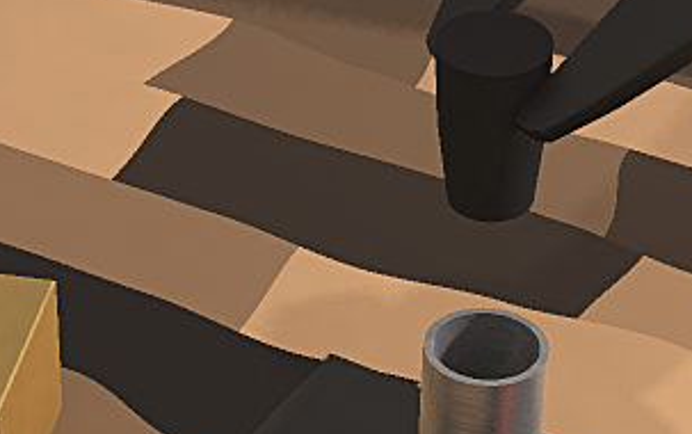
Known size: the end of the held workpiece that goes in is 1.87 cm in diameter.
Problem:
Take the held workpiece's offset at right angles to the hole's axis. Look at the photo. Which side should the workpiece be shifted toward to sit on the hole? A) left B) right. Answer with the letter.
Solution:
B

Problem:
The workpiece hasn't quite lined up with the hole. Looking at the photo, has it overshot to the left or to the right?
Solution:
It has overshot to the left.

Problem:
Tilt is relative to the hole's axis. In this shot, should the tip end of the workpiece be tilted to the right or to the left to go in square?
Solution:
It should be tilted to the left.
